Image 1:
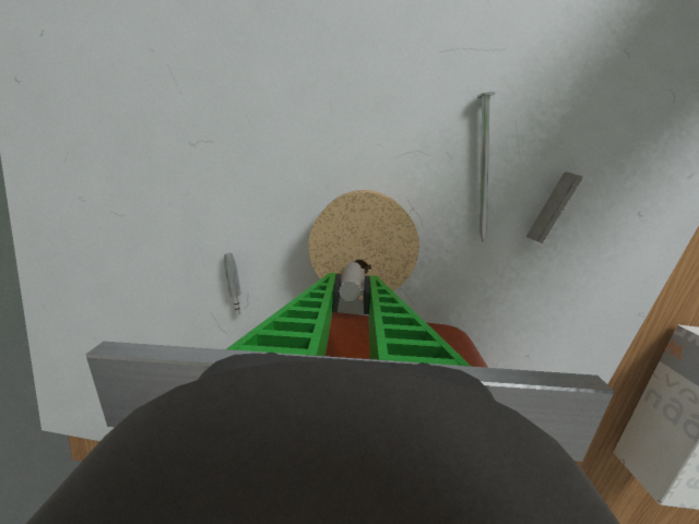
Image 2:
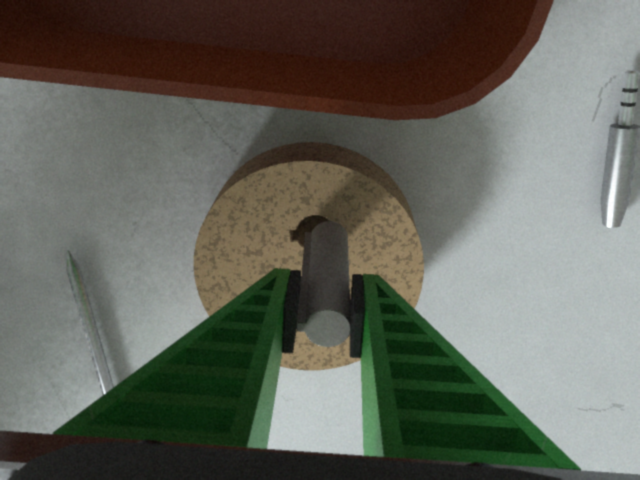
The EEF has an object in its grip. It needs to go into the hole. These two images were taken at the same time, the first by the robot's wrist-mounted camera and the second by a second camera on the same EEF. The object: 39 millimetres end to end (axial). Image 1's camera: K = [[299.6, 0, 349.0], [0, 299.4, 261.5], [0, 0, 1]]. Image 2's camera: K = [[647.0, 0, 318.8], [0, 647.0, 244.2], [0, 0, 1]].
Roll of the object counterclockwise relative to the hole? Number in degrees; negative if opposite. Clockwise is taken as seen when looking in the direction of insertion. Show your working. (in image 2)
Across its tip, its midline runs from (308, 236) to (350, 238)
Matched to the hole, that would run from (308, 239) to (350, 235)
So it's rolled about 9° clockwise
Answer: -9
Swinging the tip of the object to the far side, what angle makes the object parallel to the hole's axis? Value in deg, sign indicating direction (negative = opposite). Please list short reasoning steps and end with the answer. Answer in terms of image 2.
If it were straight, the object would be seen about 22° from end-on
It's seen about 28° from end-on
Its back end leans 28 - 22 = 6° to the far side, so its tip points to the near side
Answer: +6
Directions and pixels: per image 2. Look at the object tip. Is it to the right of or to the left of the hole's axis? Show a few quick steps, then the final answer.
Tip at (329, 237), hole at (315, 233)
Gap along the axis ≈ 2.9 mm
Pushed straight in, it lands at (329, 233)
Its miss has a component of 14.0 px right
Scale that way ≈ 3.94 px/mm
Offset = 14.0 / 3.94 = 3.6 mm
Answer: Right
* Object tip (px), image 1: (353, 270)
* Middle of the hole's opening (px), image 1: (359, 268)
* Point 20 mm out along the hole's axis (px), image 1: (359, 281)
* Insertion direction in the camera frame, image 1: [0.04, -0.30, 0.95]
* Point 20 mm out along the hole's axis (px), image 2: (312, 266)
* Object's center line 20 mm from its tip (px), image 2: (328, 279)
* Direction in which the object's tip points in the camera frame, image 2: [0.02, -0.48, 0.88]
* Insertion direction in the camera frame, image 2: [0.03, -0.39, 0.92]
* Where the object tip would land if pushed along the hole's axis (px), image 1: (353, 268)
